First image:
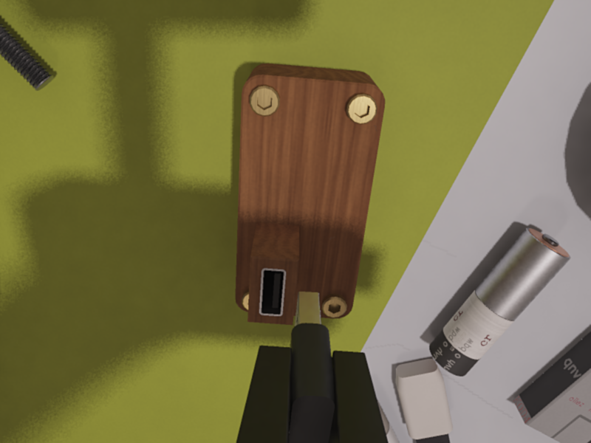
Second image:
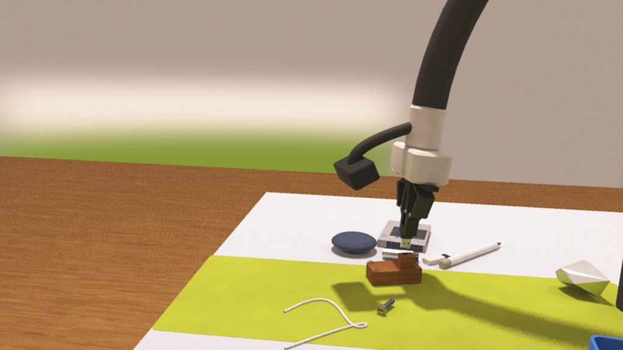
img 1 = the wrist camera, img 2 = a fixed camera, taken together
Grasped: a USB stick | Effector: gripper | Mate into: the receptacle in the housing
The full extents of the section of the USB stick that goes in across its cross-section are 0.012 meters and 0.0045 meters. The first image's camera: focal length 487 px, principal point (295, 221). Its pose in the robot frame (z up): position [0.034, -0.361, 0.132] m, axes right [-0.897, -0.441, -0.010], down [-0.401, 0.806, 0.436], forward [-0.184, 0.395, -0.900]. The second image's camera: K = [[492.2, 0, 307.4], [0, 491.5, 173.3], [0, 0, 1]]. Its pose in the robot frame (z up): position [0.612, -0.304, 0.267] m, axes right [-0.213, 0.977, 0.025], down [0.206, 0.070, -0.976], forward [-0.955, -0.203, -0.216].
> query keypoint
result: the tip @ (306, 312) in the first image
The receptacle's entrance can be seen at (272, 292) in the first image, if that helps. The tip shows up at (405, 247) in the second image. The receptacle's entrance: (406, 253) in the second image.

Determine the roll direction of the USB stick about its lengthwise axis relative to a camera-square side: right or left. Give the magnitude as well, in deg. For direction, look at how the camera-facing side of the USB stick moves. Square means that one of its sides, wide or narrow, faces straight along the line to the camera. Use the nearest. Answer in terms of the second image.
Unclear from this view: probably between 18° left and 30° right. I'd look again from closer, or from another side.
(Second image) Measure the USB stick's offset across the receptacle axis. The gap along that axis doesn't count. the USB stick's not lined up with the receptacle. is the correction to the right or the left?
to the right
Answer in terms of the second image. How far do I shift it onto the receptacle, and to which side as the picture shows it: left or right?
2.4 mm to the right
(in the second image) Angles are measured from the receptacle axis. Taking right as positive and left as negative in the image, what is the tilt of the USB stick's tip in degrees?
-3°
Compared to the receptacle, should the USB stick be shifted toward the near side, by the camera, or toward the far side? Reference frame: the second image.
Toward the near side, 7.6 mm.
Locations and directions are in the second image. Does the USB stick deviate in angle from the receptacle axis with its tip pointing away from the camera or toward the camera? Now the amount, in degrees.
Toward, 3°
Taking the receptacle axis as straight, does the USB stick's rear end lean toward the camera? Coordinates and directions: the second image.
No
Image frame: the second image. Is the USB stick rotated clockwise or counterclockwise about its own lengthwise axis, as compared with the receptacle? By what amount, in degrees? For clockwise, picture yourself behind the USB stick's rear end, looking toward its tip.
0°
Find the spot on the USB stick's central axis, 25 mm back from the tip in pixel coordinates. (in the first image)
(309, 404)
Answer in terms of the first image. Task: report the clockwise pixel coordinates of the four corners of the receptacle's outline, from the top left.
(263, 269), (284, 271), (280, 314), (261, 313)
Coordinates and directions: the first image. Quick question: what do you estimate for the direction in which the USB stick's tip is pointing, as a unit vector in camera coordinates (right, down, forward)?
[-0.01, -0.50, 0.87]
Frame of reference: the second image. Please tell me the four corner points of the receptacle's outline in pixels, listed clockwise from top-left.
(401, 253), (410, 252), (411, 254), (402, 254)
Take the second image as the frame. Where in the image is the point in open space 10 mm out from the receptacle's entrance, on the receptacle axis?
(407, 246)
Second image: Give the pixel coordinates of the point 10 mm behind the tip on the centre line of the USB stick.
(406, 239)
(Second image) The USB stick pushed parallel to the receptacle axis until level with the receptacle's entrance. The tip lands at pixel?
(404, 251)
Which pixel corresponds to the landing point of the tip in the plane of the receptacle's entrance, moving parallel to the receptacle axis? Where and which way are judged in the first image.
(305, 297)
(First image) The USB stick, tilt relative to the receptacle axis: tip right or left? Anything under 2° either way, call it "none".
none
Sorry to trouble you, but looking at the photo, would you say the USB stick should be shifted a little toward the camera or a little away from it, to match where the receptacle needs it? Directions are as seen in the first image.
toward
